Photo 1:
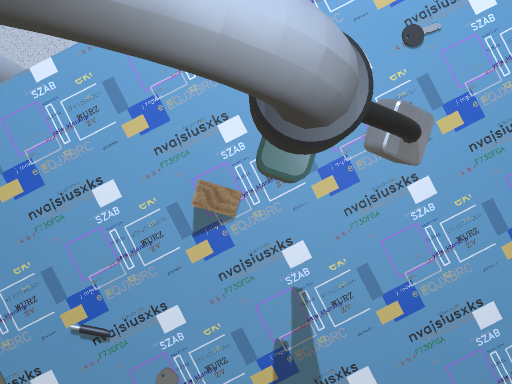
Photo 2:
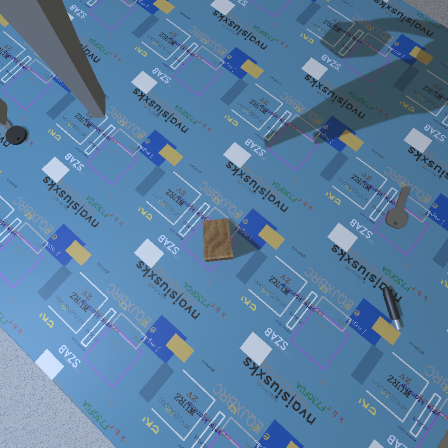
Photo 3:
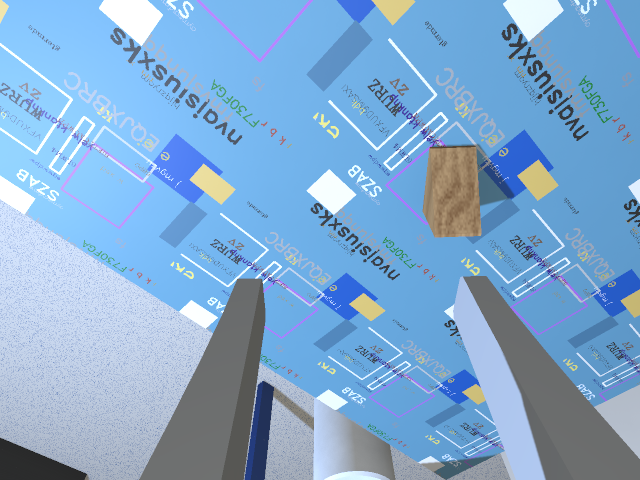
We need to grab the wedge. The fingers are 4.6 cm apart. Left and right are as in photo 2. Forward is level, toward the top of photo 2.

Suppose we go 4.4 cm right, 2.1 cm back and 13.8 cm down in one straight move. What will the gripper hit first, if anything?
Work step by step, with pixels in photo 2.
Path of the gripper's tip: (51, 111) to (180, 213)
Height above the table: 17.9 cm to 4.1 cm
Nothing is in the way.
Answer: Nothing
